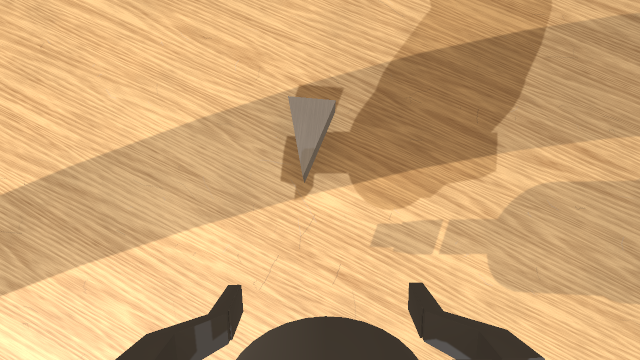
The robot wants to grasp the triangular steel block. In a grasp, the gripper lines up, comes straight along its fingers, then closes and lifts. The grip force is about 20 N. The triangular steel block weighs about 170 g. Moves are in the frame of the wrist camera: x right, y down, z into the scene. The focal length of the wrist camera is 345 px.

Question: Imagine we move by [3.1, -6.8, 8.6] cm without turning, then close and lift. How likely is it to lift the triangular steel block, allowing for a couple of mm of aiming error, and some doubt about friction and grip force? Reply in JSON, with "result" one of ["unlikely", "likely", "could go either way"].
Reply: {"result": "unlikely"}

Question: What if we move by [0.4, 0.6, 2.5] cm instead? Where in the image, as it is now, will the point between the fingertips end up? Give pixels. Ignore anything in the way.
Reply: [331, 292]
